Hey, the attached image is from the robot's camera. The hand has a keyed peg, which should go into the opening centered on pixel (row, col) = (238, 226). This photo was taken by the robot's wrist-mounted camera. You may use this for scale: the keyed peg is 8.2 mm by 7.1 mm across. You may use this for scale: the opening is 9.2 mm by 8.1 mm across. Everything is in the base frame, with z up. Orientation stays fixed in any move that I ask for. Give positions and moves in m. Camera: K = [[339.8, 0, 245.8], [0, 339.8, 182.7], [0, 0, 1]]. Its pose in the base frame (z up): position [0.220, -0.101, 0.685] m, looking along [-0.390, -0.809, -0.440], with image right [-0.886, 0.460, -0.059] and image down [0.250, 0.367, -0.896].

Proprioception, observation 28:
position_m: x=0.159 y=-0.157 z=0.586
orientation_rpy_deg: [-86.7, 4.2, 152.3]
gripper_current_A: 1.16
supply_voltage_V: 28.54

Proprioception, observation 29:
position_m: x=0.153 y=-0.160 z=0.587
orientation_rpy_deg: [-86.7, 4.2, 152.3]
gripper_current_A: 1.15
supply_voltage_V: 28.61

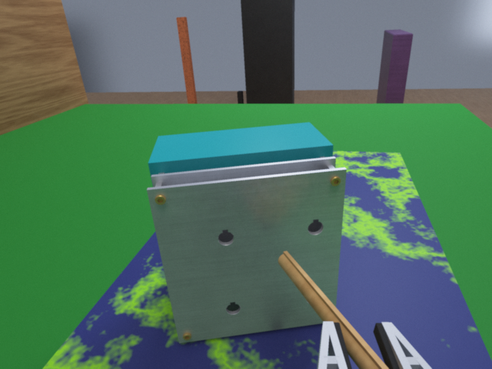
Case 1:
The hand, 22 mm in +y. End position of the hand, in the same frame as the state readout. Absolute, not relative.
x=0.153 y=-0.138 z=0.587
